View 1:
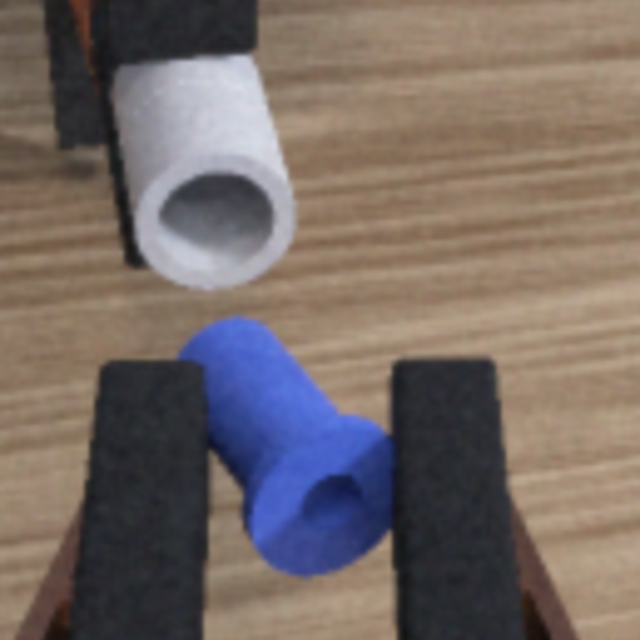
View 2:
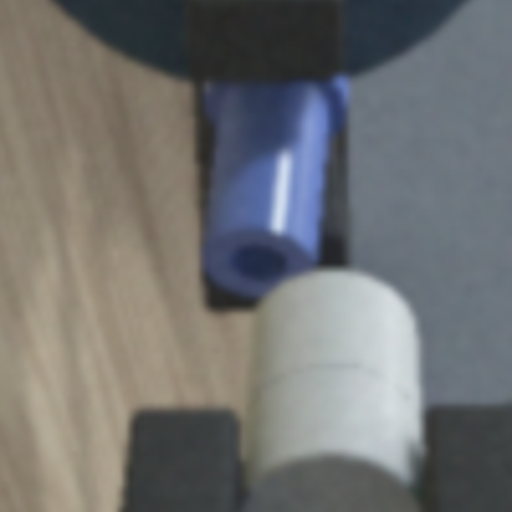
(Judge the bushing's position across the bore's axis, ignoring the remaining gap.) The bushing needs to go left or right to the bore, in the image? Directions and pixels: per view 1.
Right
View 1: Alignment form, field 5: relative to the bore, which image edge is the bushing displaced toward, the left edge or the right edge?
Left edge
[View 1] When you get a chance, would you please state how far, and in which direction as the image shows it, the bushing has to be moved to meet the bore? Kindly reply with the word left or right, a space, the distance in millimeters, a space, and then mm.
right 2.0 mm
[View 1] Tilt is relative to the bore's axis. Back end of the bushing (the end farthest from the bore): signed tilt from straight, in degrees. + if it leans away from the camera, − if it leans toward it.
-2.0°
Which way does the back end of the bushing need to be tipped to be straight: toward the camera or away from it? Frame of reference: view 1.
The back end needs to be tipped away from the camera.
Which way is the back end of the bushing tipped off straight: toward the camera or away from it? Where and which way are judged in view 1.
The back end is tipped toward the camera.
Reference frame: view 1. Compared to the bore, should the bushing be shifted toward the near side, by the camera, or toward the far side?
Toward the near side, 6.8 mm.
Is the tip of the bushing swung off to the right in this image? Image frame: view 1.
No.
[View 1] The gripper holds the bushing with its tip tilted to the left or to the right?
The tip is tilted to the left.
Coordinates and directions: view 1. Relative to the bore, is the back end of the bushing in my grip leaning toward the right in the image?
Yes
